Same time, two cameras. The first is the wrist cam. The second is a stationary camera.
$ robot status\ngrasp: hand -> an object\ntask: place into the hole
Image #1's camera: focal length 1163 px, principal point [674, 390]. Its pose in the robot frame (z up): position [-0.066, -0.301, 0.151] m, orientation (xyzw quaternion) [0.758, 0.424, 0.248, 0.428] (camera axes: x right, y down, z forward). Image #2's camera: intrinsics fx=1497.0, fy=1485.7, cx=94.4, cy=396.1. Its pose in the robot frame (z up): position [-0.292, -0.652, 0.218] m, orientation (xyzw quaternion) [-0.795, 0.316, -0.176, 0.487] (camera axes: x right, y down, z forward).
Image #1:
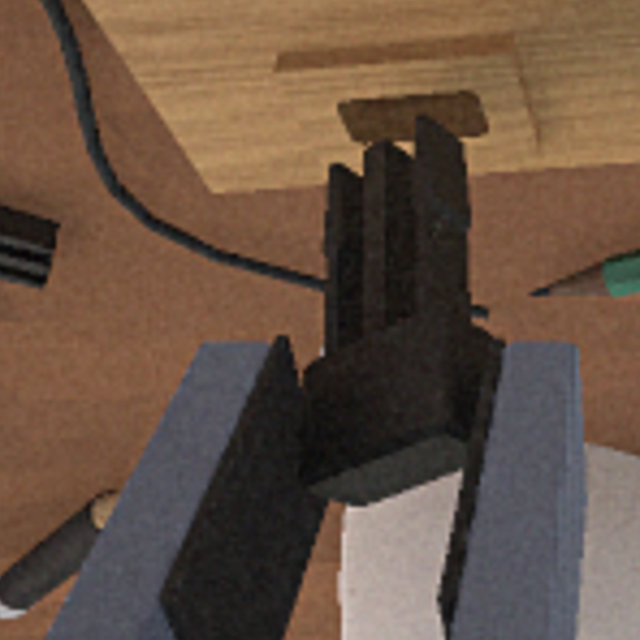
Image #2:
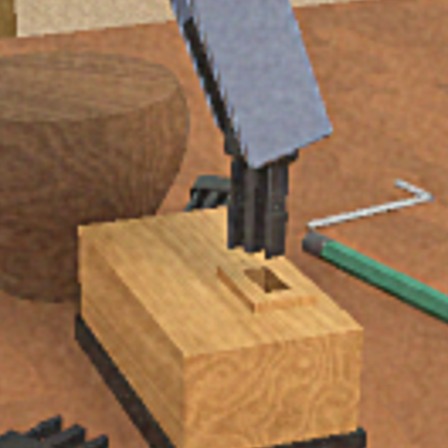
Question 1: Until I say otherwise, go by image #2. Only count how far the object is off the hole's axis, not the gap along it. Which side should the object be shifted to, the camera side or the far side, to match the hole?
The far side, 2 mm.
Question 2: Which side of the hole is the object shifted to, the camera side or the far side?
The camera side, 2 mm.
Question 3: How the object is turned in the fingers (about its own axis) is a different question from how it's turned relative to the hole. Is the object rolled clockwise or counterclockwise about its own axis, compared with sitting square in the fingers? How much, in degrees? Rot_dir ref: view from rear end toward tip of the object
32 deg counterclockwise
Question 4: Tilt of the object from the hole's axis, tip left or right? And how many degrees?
2 deg left
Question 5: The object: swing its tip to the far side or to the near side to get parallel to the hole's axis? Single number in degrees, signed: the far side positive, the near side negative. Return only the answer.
+7
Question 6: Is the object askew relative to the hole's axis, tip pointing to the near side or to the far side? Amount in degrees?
7 deg to the near side
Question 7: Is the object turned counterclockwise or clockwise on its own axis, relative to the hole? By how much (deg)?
26 deg counterclockwise
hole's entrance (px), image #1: [413, 118]
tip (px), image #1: [396, 155]
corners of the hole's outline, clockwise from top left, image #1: [332, 101], [477, 89], [492, 135], [354, 145]
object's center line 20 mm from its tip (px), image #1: [397, 293]
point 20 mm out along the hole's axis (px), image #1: [396, 242]
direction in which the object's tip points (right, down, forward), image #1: [-0.11, -0.88, 0.45]
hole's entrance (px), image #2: [266, 279]
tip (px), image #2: [255, 251]
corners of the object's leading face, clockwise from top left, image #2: [227, 248], [243, 243], [284, 255], [268, 259]
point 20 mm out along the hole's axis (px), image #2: [267, 215]
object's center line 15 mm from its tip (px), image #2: [258, 200]
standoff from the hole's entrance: 9 mm
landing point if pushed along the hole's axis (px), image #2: [254, 281]
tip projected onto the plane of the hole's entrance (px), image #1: [404, 98]
